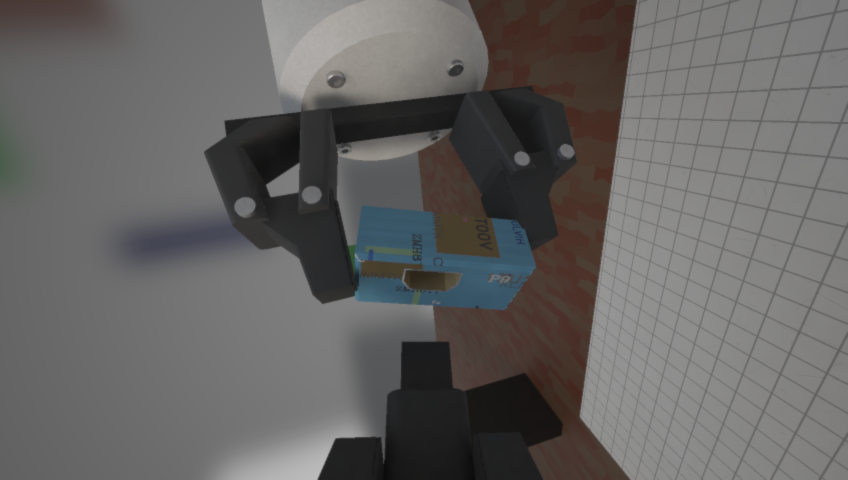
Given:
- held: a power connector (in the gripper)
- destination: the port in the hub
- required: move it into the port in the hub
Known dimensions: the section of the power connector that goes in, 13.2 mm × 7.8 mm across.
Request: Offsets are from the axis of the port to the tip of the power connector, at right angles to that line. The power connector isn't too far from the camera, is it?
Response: Yes, it is.
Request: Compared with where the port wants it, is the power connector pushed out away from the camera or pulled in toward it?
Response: Pushed out
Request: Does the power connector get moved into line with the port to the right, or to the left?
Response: right
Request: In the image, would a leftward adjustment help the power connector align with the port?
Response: No
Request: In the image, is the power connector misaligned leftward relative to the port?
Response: Yes
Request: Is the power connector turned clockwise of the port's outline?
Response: No.
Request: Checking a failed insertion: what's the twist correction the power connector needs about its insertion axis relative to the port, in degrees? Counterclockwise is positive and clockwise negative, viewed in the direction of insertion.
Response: -7°
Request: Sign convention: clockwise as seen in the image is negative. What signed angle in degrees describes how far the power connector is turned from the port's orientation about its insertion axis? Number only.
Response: 7
